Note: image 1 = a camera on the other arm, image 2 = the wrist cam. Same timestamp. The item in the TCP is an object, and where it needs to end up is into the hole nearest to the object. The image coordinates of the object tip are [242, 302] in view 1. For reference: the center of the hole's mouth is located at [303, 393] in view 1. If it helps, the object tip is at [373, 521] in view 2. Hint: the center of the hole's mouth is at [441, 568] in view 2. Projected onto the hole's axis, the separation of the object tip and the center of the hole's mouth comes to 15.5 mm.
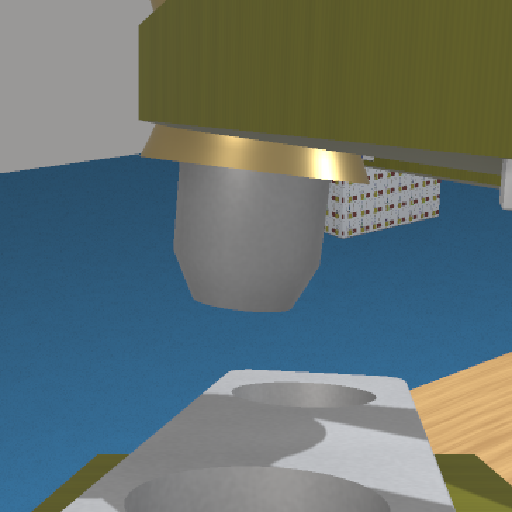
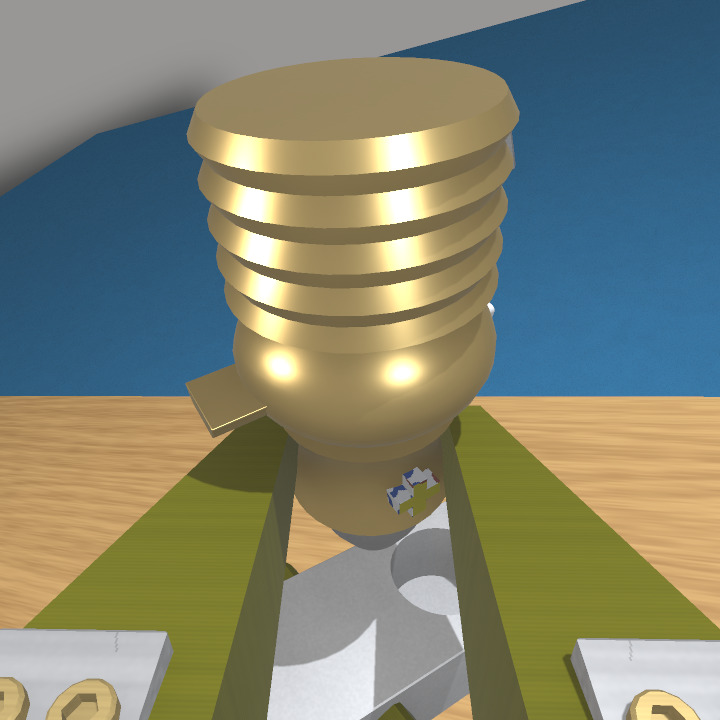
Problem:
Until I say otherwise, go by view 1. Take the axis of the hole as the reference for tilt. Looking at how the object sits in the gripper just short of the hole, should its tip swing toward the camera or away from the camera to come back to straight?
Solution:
Its tip should swing 6.2° toward the camera.
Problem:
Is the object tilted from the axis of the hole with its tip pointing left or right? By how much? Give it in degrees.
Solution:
Left, 4.5 degrees
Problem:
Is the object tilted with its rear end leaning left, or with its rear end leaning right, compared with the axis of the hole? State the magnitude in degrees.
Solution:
Right, 4.5 degrees
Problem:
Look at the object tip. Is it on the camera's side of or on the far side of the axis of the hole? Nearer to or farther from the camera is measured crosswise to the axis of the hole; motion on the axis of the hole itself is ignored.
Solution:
Camera's side
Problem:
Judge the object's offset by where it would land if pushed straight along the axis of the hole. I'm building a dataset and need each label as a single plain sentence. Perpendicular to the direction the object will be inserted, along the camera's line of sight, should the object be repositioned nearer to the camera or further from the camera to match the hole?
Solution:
It should be repositioned further from the camera.
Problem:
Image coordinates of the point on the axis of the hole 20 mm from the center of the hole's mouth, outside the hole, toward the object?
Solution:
[309, 272]
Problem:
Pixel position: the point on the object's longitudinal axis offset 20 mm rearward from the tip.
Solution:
[256, 161]
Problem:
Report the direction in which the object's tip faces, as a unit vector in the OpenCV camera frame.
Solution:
[-0.12, 0.95, 0.29]
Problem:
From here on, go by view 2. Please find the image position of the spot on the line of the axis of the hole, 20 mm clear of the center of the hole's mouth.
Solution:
[448, 508]
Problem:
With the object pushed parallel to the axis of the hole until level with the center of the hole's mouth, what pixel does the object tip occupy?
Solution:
[373, 566]
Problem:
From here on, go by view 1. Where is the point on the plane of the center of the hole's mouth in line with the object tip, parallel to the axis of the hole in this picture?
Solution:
[239, 405]
